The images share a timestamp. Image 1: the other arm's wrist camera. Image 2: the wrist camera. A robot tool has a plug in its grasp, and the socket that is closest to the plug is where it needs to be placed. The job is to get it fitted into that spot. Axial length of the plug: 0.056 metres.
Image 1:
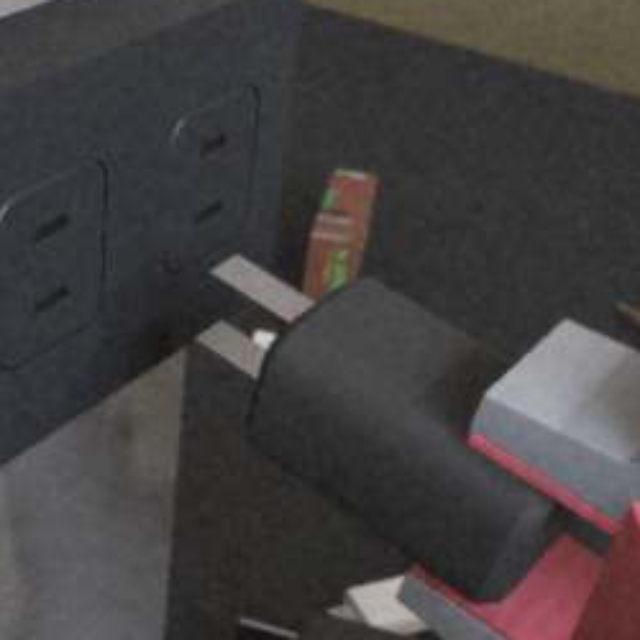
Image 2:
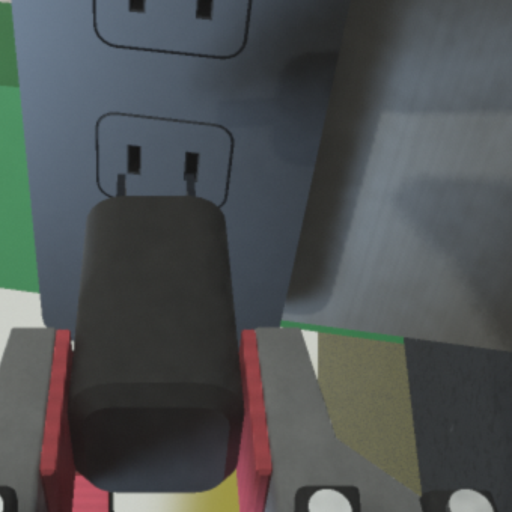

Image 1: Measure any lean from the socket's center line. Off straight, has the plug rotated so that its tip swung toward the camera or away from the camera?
Toward the camera
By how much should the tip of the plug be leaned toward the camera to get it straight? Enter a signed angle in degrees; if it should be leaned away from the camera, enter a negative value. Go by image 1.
-5°
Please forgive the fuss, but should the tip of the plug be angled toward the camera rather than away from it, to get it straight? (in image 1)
No
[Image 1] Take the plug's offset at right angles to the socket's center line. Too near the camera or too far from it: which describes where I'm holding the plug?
Too far from it.
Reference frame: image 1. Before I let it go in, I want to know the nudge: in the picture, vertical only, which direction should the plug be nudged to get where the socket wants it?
Down
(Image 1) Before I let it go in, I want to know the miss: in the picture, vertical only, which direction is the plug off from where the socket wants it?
Up
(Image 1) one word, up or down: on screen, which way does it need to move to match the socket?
down
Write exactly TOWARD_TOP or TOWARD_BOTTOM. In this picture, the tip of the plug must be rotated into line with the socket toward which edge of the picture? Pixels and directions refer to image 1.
TOWARD_BOTTOM
